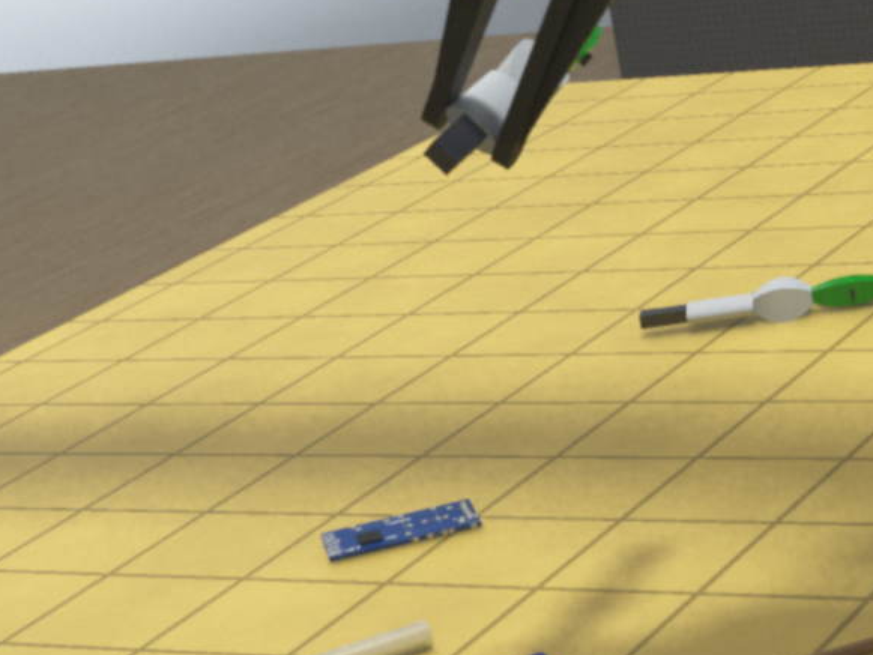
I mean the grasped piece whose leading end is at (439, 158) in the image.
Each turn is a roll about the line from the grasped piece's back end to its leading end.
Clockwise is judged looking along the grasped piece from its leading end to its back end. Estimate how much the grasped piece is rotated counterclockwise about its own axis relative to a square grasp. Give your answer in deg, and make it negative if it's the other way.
-15.8

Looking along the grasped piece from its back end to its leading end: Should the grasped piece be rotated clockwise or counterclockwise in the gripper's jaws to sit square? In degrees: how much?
15.8 deg clockwise
